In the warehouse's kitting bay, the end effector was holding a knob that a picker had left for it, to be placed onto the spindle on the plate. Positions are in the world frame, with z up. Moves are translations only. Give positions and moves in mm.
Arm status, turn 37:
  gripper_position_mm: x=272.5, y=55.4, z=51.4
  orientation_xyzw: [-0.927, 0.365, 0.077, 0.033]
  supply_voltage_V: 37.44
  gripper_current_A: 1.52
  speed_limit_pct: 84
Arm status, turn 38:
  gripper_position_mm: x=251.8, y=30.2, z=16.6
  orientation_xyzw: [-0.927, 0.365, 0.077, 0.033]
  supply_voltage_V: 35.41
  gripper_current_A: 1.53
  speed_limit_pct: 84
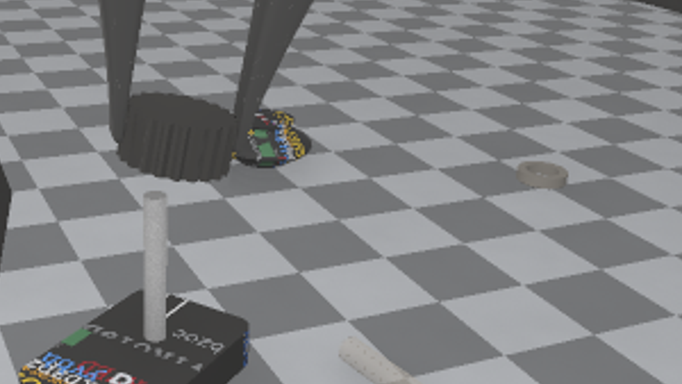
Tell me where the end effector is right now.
x=251.8, y=30.2, z=16.6
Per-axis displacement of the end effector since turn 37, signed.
x=-20.7, y=-25.2, z=-34.8
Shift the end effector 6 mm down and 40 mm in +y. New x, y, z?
x=251.8, y=70.2, z=10.6
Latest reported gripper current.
1.53 A
